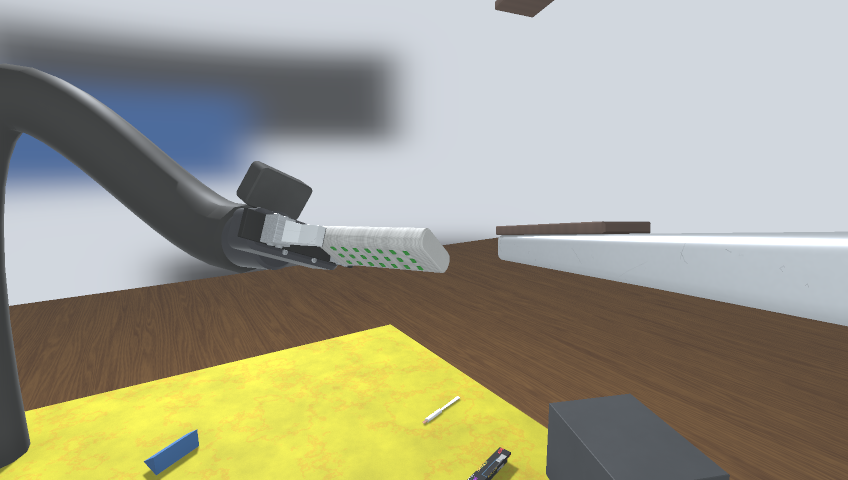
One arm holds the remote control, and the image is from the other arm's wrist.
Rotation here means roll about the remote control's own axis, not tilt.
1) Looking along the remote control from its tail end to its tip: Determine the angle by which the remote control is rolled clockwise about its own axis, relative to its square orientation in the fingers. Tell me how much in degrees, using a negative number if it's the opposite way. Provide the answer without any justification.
-19
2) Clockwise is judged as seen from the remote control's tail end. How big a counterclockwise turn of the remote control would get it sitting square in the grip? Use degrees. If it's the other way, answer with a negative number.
-19
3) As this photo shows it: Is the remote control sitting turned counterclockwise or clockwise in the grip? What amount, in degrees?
clockwise, 19 degrees
